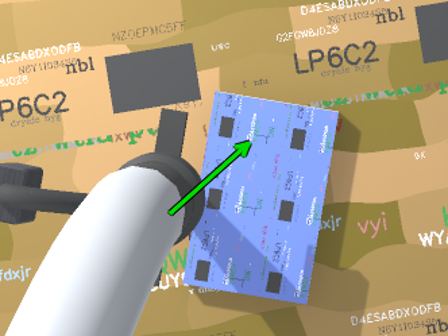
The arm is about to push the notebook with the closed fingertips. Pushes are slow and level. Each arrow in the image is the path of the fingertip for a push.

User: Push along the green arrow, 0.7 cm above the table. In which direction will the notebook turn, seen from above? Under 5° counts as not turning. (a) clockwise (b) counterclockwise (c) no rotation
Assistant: a
